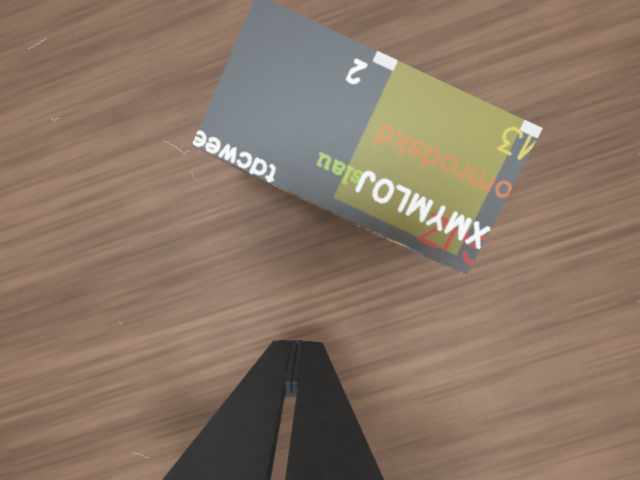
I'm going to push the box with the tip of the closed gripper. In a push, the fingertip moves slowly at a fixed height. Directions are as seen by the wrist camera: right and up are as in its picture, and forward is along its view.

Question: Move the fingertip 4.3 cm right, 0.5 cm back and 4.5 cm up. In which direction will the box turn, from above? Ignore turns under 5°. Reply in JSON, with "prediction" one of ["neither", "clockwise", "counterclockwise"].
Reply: {"prediction": "counterclockwise"}
